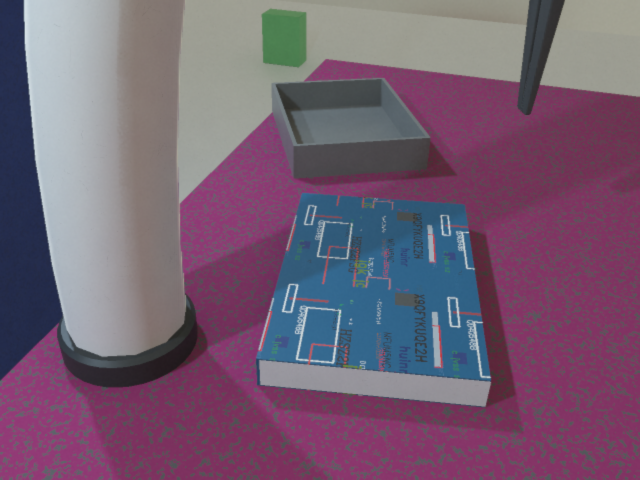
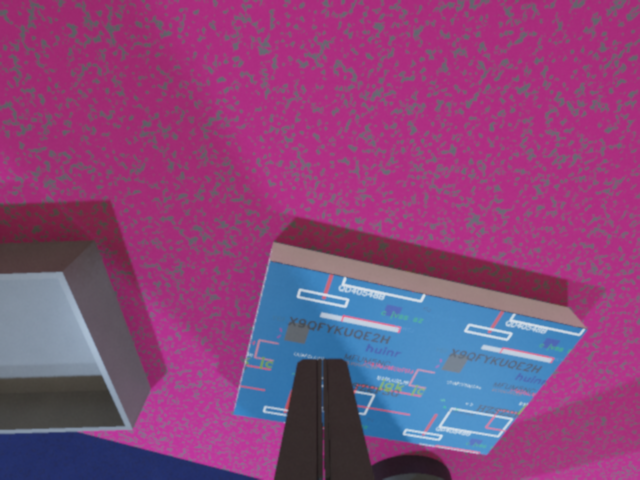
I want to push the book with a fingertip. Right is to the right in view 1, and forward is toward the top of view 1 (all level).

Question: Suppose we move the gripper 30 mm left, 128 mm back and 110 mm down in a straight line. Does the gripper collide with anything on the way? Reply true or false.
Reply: false
